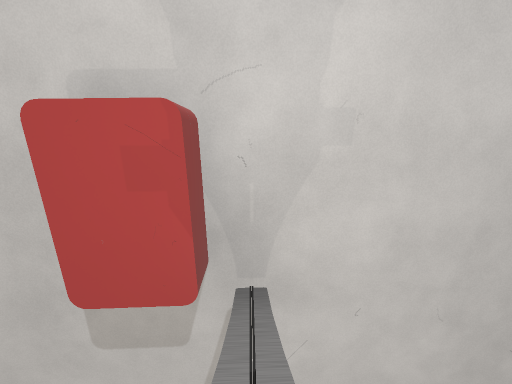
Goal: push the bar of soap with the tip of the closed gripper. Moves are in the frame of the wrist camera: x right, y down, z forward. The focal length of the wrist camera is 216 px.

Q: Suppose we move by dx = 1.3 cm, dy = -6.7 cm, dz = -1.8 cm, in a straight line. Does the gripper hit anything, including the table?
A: No.
